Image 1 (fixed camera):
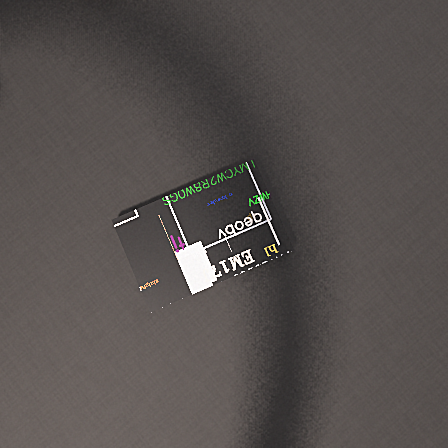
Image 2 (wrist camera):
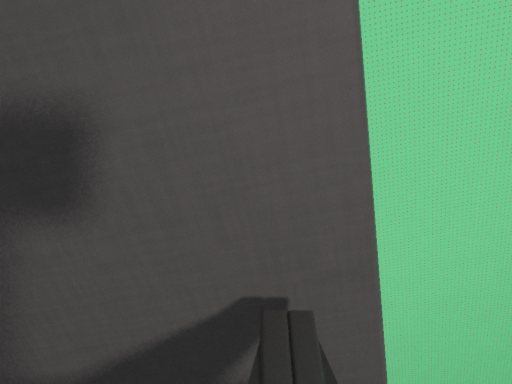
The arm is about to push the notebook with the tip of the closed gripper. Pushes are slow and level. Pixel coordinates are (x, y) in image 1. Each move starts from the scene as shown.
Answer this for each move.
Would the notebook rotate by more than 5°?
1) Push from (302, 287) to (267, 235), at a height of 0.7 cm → Yes.
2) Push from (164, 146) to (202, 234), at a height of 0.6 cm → No.
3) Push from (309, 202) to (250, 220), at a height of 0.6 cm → No.
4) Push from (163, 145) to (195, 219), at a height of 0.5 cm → No.
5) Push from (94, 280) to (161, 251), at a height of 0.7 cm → No.
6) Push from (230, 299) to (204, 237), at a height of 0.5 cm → No.
